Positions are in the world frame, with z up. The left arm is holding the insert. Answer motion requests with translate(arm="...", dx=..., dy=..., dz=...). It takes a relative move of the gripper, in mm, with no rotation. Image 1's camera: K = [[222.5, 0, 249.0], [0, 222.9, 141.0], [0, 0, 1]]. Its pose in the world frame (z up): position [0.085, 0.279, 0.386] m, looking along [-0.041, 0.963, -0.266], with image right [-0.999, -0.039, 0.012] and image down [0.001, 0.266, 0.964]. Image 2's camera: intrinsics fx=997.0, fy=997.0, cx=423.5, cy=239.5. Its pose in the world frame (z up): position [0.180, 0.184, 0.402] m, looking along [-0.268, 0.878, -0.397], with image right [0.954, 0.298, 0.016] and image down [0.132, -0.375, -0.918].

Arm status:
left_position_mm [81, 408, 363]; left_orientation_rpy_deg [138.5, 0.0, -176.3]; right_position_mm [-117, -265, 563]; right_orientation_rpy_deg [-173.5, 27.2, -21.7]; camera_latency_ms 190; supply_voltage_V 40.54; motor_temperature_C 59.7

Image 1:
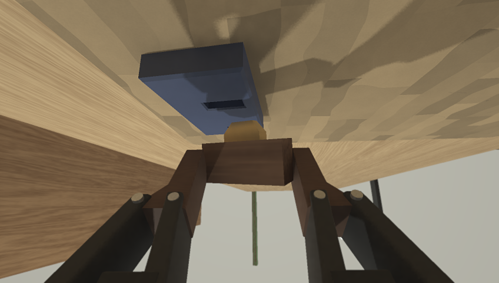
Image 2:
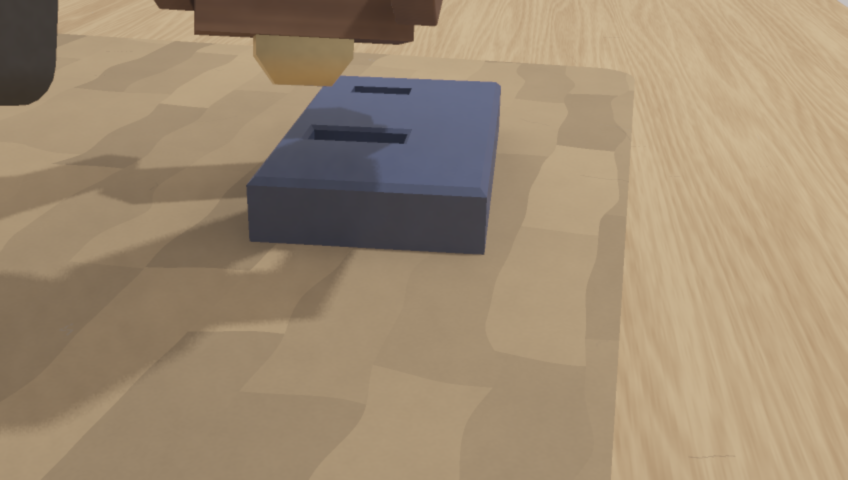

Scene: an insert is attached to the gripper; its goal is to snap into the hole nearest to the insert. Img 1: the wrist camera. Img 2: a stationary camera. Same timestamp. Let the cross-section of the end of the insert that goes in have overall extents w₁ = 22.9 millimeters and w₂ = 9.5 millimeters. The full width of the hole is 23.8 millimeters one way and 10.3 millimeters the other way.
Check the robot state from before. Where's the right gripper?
[-117, -265, 563]
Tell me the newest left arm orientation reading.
[138.5, 0.0, -176.3]
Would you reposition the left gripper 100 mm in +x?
translate(arm="left", dx=100, dy=0, dz=0)
